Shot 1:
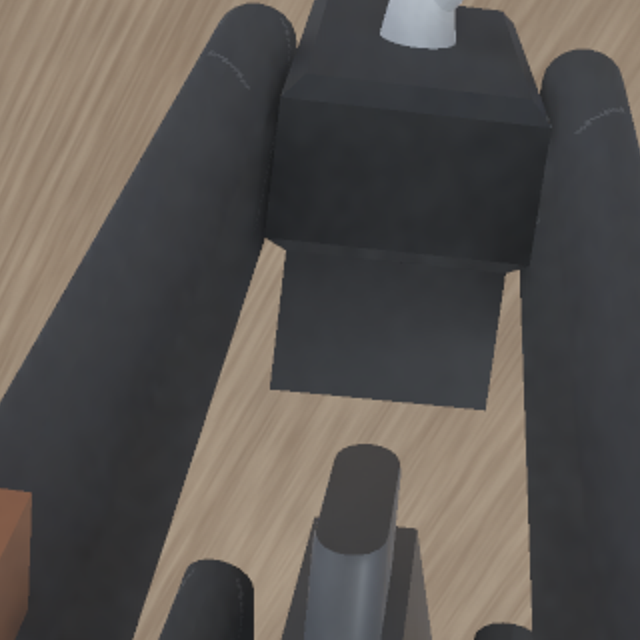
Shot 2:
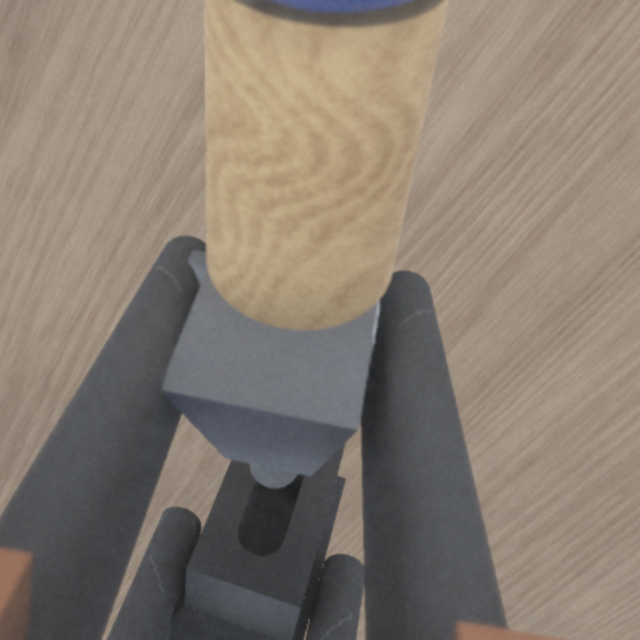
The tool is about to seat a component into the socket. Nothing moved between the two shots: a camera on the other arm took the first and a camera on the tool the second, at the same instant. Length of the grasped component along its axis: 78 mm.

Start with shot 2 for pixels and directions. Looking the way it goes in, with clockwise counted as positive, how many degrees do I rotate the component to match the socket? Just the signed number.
+5

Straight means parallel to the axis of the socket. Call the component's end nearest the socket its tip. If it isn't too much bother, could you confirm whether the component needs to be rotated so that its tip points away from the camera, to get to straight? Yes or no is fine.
No

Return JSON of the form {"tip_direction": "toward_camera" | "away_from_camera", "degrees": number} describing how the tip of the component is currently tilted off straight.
{"tip_direction": "away_from_camera", "degrees": 2}

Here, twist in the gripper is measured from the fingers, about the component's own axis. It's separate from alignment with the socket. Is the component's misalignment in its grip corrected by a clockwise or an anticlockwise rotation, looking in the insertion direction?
Anticlockwise

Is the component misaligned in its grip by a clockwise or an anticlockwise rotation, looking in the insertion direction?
Clockwise

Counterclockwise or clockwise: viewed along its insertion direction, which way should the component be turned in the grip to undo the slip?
It should be turned counterclockwise in the grip.

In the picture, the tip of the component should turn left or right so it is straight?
left

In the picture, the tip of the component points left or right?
right

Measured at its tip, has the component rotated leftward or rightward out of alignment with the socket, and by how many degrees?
Rightward, 2°
